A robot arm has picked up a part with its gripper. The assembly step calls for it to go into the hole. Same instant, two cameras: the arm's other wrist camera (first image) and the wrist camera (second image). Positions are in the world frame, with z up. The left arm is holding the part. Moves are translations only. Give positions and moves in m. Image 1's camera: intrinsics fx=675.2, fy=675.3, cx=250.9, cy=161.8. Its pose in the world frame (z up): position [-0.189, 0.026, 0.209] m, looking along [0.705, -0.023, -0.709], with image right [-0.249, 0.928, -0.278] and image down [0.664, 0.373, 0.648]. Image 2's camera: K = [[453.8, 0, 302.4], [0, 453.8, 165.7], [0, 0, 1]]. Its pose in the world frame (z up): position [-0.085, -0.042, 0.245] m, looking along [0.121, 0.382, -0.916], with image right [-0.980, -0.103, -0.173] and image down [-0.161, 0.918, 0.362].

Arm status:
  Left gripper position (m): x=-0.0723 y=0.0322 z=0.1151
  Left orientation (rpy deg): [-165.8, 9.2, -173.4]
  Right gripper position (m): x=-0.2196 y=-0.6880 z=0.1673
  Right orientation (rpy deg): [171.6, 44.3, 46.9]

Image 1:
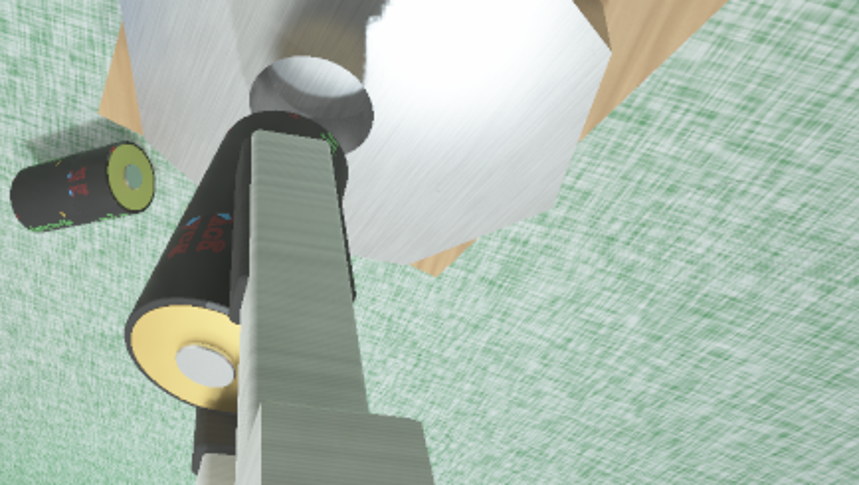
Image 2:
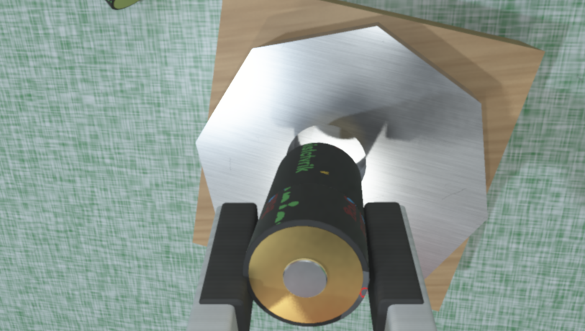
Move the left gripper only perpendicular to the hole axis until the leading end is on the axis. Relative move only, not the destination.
x=0.0001 y=0.0016 z=0.0000
